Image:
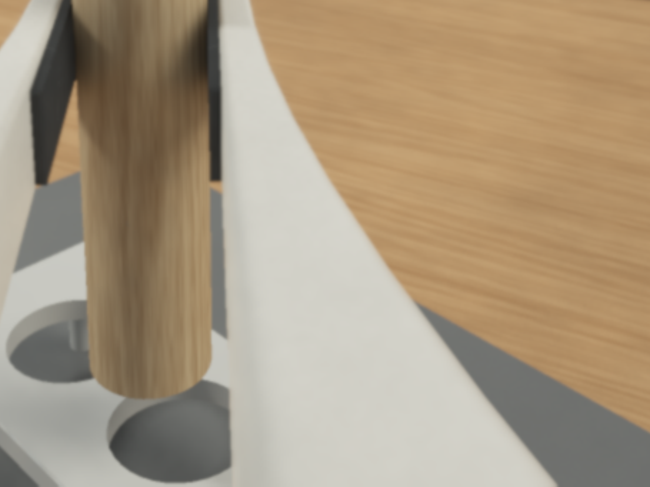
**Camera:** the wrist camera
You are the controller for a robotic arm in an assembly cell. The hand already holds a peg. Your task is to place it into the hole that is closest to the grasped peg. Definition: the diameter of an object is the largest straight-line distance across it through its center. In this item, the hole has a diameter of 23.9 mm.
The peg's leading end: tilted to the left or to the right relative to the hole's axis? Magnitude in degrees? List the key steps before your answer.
Leading end at (151, 358)
50 mm back along its center line: (142, 64)
If it were straight, that would be at (143, 65)
The difference has a component of 1.0 px to the left
At about 6.91 px/mm, that's 1.0 / 6.91 = 0.1 mm
Its top leans asin(0.1 / 50) = 0° that way
Final answer: 0°

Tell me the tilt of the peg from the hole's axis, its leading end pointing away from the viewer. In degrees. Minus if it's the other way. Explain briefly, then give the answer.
Leading end at (151, 358)
50 mm back along its center line: (142, 64)
If it were straight, that would be at (143, 65)
The difference has a component of 1.0 px away from the viewer
At about 2.68 px/mm, that's 1.0 / 2.68 = 0.4 mm
Its top leans asin(0.4 / 50) = 0° that way
Final answer: 0
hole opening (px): (181, 427)
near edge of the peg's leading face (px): (151, 399)
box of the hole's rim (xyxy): [106, 378, 254, 483]
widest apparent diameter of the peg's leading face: 122 px
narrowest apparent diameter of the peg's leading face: 77 px
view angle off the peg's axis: 53°
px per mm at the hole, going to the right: 6.2
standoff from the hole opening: 12.9 mm
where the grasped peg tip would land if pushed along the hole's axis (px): (153, 426)
